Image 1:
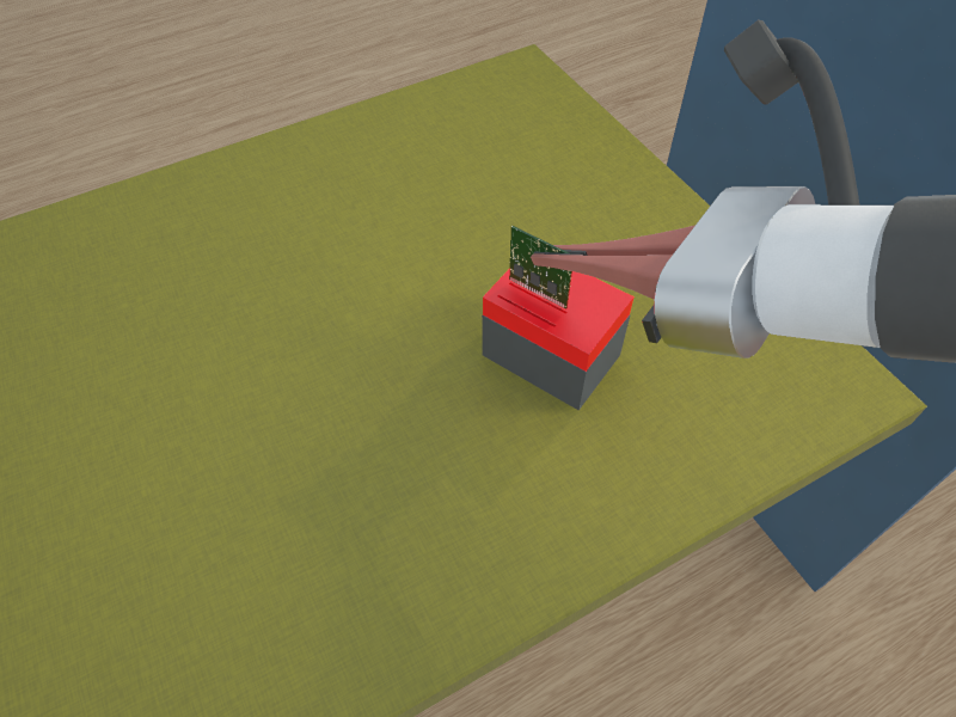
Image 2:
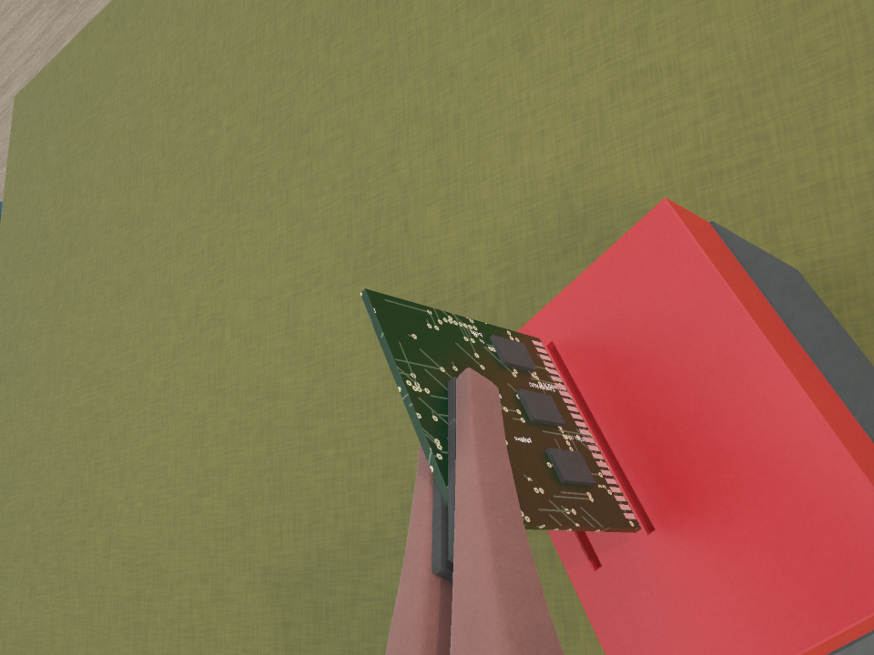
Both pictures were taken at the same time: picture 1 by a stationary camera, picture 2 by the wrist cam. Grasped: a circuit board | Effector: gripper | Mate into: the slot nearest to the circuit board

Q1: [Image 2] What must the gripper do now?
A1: It's lined up and straight, so push it straight in.
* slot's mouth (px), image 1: [537, 297]
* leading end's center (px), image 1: [537, 293]
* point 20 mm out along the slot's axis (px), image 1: [539, 278]
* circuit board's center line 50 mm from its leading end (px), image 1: [541, 244]
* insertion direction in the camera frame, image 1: [0.02, 0.58, 0.81]
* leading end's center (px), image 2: [584, 428]
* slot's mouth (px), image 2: [595, 430]
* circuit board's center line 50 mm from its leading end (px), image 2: [419, 399]
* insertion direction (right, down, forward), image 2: [0.69, 0.18, 0.70]
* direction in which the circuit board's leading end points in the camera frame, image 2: [0.69, 0.18, 0.70]
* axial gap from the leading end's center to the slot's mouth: 4.1 mm
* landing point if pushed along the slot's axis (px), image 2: [595, 430]
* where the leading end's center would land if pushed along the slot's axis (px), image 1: [537, 297]
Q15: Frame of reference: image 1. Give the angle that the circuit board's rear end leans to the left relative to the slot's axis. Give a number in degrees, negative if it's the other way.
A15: 0
